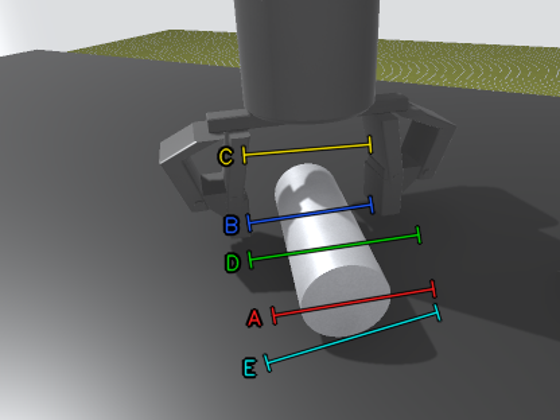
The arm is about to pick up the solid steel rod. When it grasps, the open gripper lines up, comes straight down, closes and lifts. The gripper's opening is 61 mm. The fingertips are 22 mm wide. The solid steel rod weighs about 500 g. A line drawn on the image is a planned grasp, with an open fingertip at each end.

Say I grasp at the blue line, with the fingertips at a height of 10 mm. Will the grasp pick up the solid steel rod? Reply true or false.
true
